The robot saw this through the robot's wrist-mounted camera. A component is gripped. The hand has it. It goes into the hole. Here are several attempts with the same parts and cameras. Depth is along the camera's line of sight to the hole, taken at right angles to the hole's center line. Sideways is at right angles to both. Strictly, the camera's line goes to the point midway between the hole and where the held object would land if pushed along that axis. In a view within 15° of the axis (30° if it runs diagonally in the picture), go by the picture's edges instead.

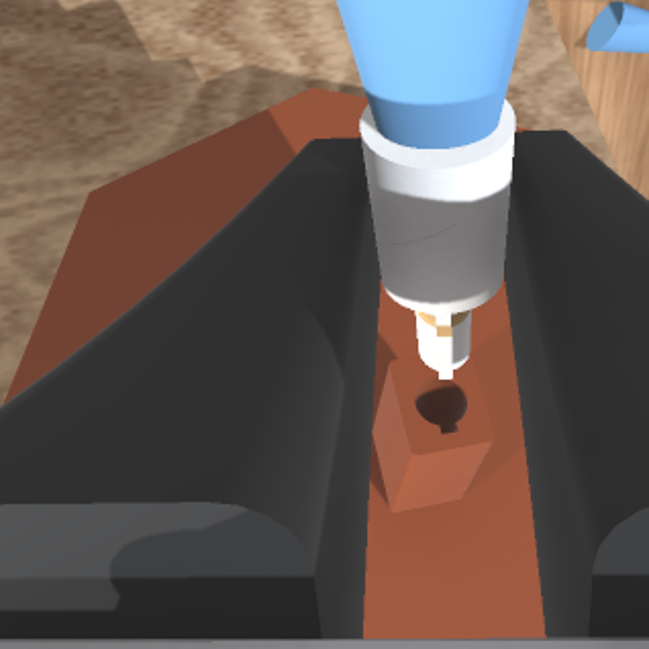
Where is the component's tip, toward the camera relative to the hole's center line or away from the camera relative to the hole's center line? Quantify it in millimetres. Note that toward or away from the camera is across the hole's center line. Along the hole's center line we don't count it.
away, 2.5 mm

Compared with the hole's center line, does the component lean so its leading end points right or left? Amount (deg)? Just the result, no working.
right, 8 deg

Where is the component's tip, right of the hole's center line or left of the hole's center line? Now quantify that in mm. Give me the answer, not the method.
left, 1.6 mm

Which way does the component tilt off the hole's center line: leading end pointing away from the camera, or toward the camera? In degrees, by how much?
away, 5 deg

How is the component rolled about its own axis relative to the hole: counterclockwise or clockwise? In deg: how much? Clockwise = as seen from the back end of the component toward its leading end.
clockwise, 13 deg
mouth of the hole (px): [441, 400]

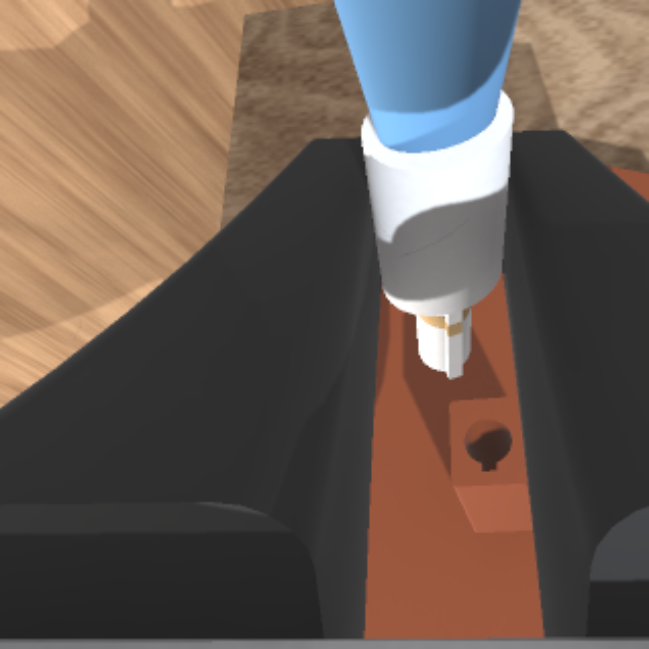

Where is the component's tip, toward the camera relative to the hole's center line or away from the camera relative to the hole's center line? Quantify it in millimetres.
away, 1.7 mm

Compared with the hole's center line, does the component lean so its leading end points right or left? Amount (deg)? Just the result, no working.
left, 7 deg

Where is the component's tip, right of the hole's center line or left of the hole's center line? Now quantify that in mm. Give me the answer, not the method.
left, 1.2 mm

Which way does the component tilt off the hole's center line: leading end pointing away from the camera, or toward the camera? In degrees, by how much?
away, 4 deg

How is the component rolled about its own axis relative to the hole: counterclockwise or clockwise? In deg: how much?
counterclockwise, 17 deg
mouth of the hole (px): [488, 440]

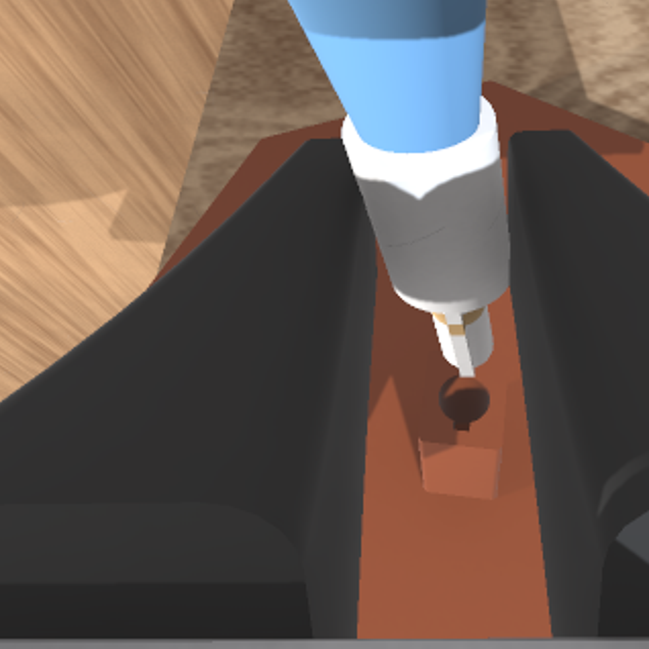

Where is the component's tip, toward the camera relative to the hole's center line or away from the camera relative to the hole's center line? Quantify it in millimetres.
away, 1.5 mm

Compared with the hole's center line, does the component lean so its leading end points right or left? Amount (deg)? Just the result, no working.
right, 5 deg

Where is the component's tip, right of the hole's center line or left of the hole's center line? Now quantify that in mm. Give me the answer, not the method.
right, 0.3 mm

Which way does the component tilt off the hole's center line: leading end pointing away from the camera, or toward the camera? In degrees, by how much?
away, 1 deg

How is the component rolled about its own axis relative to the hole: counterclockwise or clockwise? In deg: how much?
counterclockwise, 5 deg
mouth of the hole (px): [464, 398]

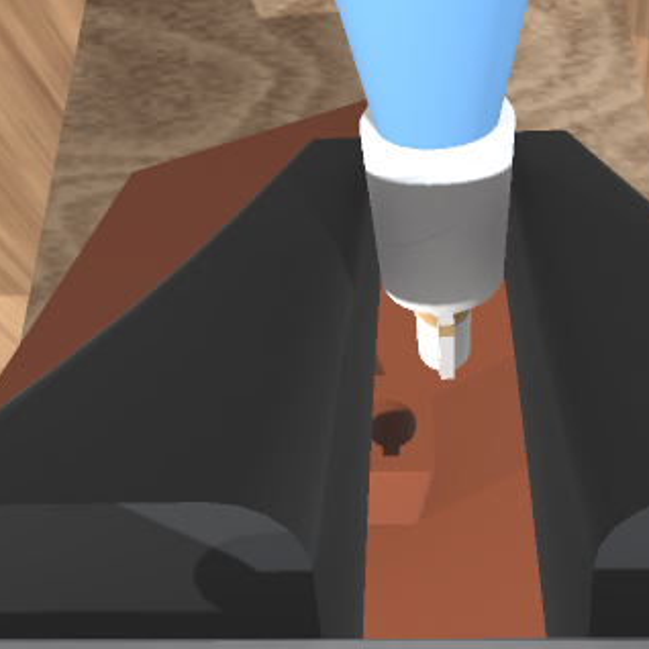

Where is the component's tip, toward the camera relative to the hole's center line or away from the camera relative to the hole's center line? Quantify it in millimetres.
away, 5.3 mm

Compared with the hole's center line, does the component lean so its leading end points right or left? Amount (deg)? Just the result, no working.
right, 6 deg

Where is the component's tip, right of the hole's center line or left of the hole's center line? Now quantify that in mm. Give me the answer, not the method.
right, 4.1 mm

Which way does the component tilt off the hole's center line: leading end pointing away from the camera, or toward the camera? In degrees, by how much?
away, 3 deg

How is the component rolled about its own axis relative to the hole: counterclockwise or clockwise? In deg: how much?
counterclockwise, 2 deg
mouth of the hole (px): [390, 422]

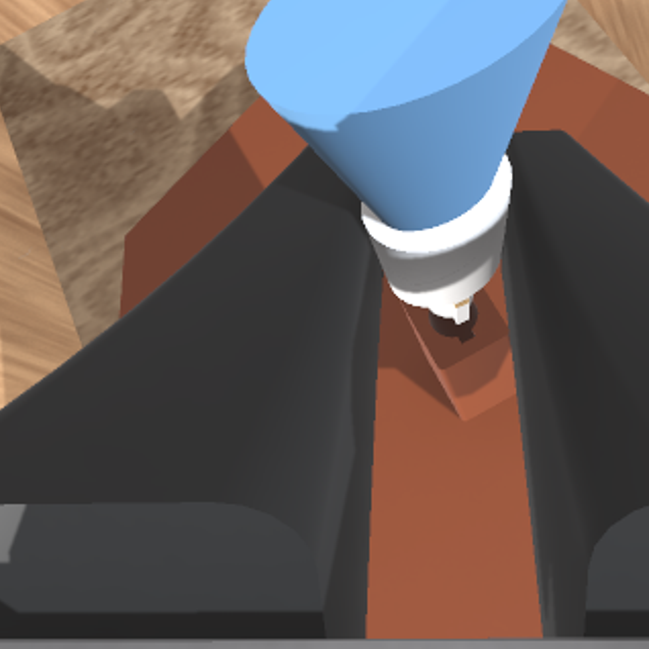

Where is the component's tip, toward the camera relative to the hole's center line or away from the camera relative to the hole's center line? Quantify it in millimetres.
toward, 2.0 mm

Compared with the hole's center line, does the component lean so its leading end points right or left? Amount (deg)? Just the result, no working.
left, 2 deg

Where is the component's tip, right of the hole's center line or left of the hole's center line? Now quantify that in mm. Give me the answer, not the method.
right, 0.3 mm

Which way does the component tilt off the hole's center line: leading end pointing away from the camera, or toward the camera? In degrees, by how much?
away, 15 deg

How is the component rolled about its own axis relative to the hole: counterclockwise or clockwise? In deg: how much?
clockwise, 3 deg
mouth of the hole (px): [453, 314]

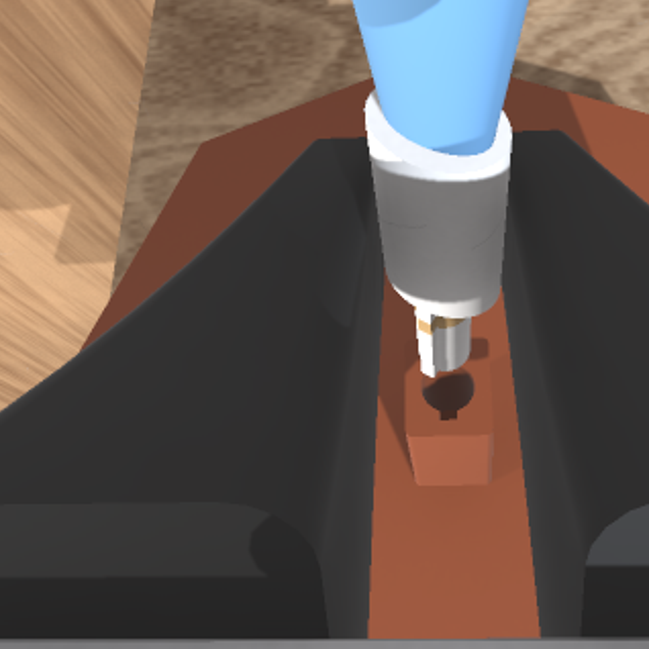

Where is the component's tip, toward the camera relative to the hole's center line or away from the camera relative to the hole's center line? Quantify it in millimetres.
away, 1.9 mm

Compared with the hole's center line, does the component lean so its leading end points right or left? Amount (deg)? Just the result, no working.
left, 1 deg

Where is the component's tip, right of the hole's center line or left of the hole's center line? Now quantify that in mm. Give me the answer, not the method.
0.0 mm

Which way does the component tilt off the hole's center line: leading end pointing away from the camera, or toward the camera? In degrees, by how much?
toward, 1 deg

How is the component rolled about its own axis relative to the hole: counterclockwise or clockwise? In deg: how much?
clockwise, 30 deg
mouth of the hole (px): [447, 386]
